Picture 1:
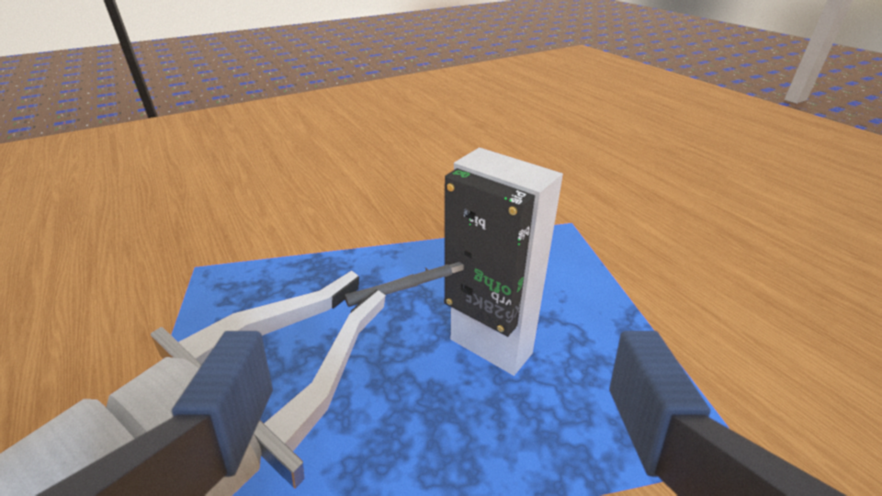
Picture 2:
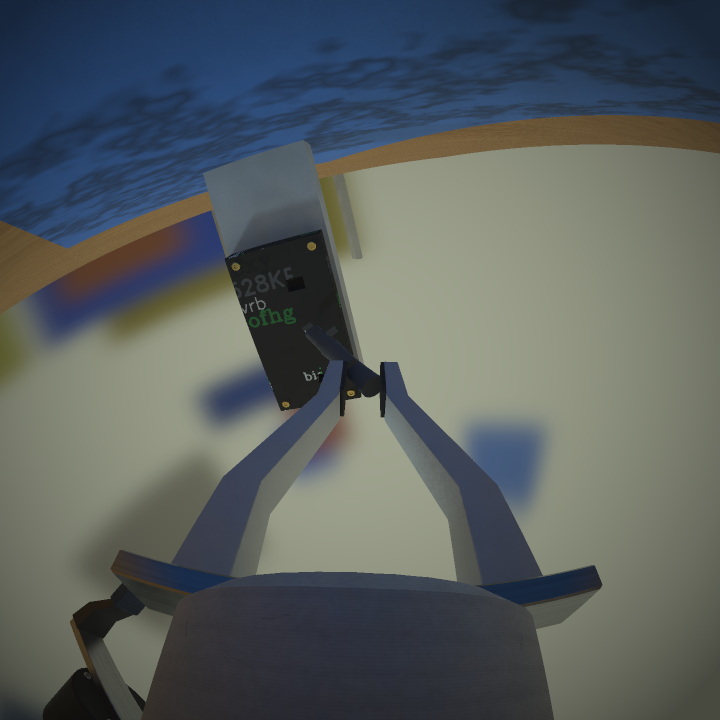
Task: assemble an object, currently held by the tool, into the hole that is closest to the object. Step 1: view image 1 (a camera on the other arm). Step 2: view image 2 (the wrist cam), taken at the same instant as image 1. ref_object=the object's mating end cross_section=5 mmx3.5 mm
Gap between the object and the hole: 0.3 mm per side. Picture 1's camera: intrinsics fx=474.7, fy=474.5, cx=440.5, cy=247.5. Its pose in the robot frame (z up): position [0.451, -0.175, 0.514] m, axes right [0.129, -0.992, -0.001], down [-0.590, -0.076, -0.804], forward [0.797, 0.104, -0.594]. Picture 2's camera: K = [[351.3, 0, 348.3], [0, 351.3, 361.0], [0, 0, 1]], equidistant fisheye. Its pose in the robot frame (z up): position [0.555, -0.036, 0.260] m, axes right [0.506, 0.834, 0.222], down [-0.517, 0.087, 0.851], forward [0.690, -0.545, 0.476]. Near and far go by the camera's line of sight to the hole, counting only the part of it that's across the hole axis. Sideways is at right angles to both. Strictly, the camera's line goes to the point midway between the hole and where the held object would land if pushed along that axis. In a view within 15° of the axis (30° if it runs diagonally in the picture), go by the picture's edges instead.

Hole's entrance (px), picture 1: [468, 254]
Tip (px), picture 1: [461, 265]
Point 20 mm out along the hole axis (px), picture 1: [448, 270]
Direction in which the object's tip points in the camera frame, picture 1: [0.90, -0.26, 0.36]
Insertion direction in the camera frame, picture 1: [0.61, -0.47, 0.64]
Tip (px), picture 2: [307, 327]
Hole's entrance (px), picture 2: [310, 333]
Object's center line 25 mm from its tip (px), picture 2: [324, 342]
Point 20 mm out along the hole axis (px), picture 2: [305, 350]
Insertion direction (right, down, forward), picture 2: [0.02, -0.49, 0.87]
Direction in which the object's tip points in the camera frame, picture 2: [-0.42, -0.37, 0.83]
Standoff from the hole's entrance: 0.005 m
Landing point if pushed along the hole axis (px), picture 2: [308, 323]
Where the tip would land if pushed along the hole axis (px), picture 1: [466, 261]
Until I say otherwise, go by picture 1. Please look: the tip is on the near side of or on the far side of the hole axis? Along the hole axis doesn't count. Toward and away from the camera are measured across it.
Far side
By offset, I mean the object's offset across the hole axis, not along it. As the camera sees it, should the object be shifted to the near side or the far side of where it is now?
the near side
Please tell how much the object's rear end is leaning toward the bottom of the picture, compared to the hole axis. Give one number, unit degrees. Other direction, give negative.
-21
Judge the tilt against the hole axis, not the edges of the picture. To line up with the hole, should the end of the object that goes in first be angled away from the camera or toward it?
away
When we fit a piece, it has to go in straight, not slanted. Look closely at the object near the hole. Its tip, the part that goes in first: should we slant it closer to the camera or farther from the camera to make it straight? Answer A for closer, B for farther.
B
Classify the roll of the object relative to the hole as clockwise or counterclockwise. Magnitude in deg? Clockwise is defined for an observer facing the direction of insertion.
Can't tell exactly from this view: probably between 9 degrees counterclockwise and 38 degrees counterclockwise. I'd look again from closer, or from another side.
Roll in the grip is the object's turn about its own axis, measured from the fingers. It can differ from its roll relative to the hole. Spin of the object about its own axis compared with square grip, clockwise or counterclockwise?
Counterclockwise
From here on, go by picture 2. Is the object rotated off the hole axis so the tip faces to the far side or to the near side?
Far side
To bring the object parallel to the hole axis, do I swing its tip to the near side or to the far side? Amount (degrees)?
13 degrees to the near side
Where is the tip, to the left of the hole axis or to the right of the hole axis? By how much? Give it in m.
0.002 m left
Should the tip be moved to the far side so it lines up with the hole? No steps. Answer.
Yes
